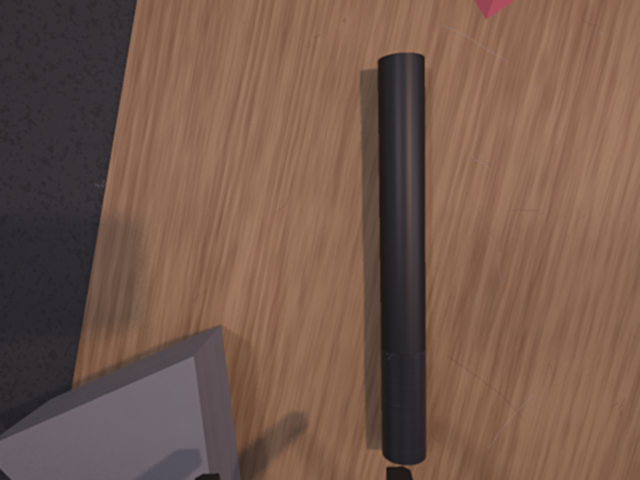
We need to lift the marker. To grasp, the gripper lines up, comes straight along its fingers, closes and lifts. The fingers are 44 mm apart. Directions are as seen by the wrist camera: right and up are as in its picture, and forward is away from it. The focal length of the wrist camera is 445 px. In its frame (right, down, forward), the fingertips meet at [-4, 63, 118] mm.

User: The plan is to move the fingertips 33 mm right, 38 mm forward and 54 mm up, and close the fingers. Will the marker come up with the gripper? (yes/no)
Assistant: yes

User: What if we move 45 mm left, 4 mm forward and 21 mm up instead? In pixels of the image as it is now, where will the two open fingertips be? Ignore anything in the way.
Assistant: [58, 396] and [217, 389]
